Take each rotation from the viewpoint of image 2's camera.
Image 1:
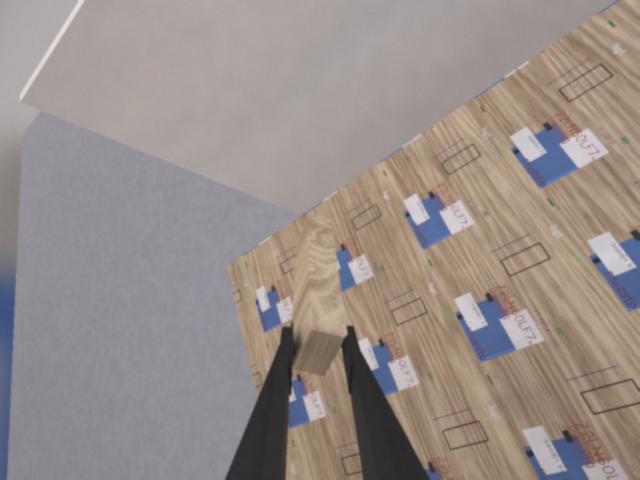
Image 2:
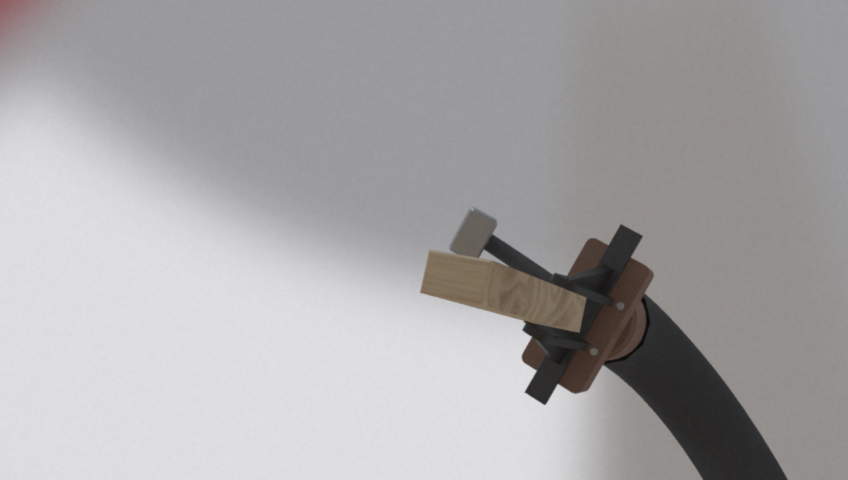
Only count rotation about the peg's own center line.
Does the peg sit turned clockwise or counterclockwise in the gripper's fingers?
counterclockwise
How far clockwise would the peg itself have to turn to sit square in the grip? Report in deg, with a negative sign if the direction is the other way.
19
